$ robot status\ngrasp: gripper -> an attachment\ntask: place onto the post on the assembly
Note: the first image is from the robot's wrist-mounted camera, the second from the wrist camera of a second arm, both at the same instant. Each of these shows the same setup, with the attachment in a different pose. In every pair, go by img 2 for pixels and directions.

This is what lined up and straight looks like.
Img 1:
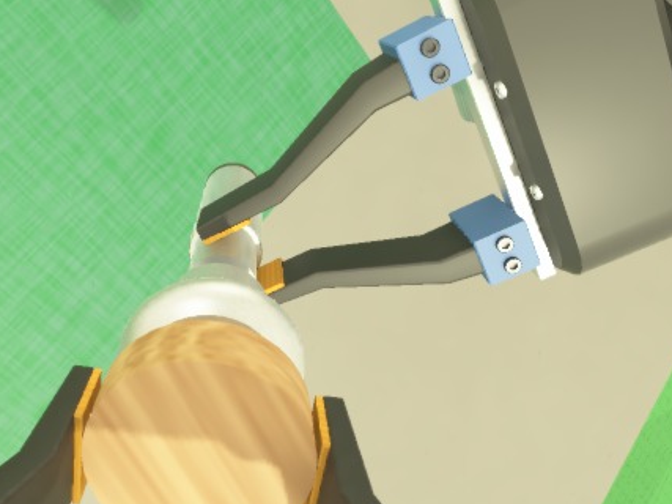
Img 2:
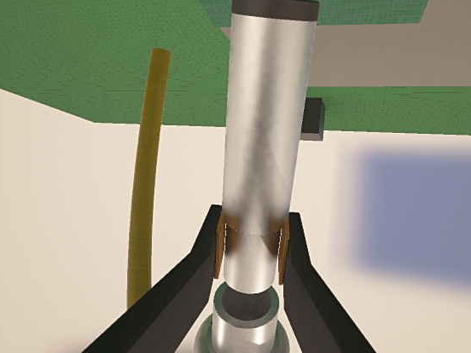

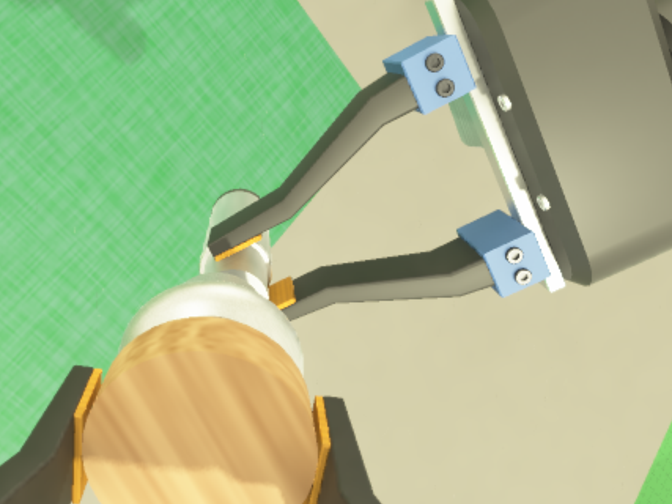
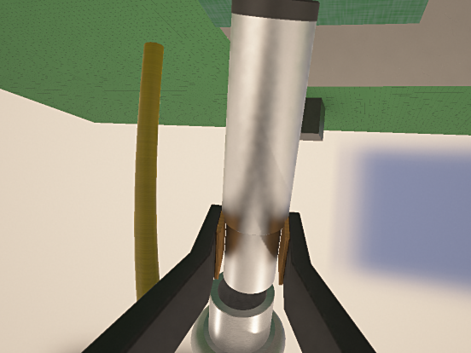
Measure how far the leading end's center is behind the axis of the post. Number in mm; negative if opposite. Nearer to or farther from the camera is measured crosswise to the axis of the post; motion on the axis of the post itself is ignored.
3.8
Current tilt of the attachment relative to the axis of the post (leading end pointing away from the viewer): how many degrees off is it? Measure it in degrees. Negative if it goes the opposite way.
0
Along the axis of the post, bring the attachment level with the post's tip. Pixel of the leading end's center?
(244, 266)
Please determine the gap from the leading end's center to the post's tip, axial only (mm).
13.8 mm

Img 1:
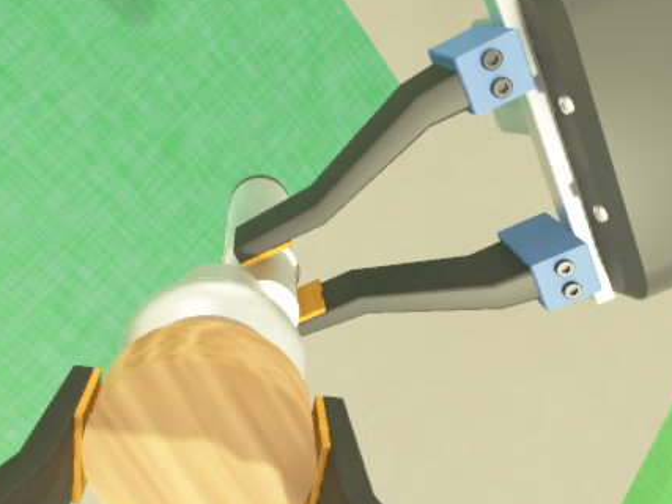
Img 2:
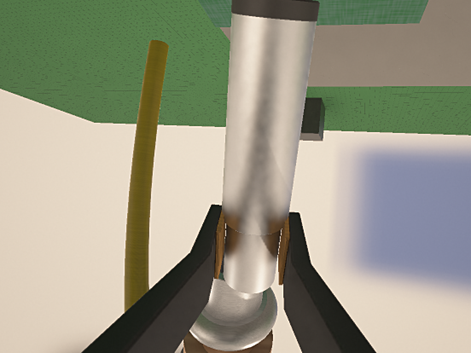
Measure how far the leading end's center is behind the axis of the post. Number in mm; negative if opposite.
10.6
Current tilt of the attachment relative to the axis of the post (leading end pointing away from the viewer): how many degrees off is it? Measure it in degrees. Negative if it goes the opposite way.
0
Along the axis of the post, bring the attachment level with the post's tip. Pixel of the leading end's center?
(234, 255)
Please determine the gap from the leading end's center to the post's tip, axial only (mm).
1.1 mm
